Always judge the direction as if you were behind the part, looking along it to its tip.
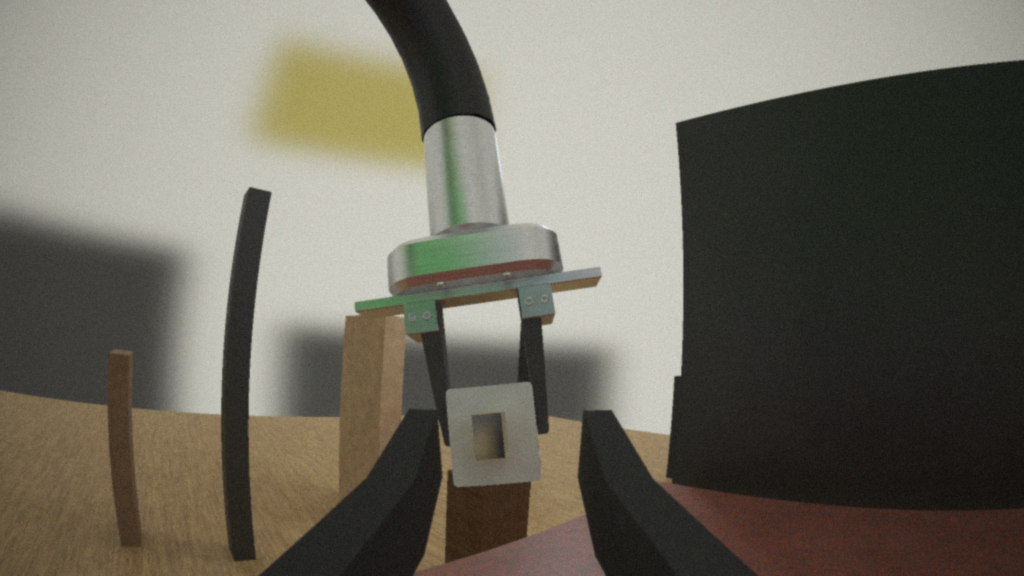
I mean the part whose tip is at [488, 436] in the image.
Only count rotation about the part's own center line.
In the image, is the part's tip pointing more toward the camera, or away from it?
Toward
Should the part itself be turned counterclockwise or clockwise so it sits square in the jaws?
Clockwise
